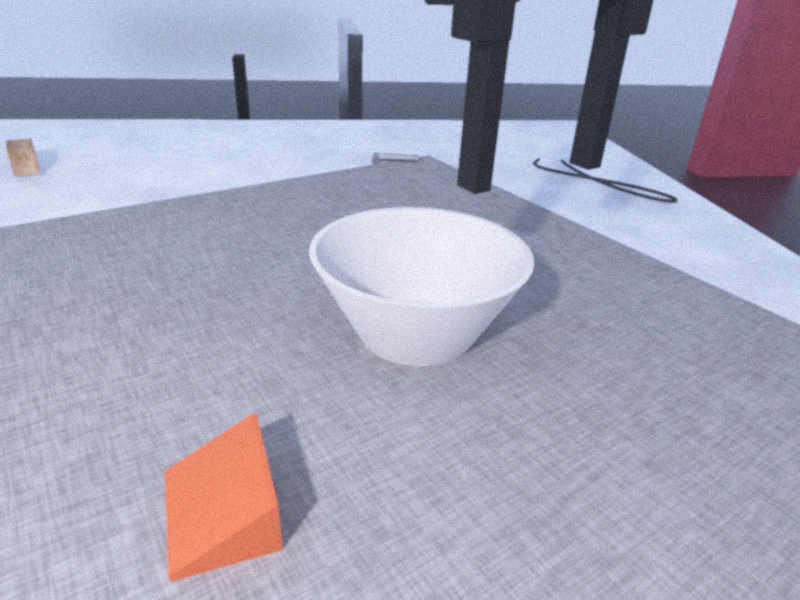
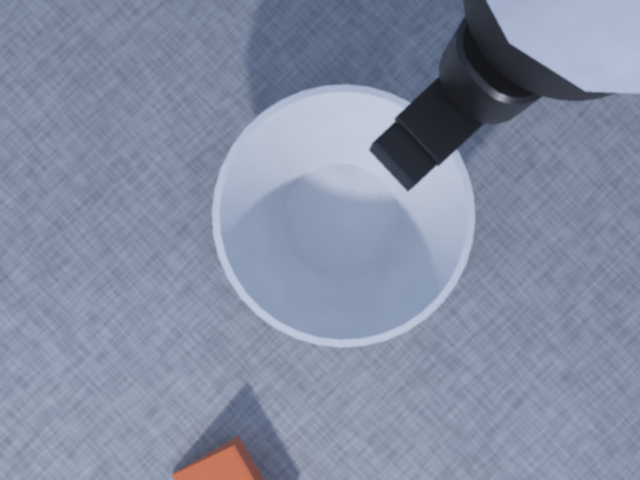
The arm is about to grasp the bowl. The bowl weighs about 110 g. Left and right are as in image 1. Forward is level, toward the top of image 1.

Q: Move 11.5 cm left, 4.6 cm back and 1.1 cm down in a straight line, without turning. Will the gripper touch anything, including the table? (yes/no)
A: no
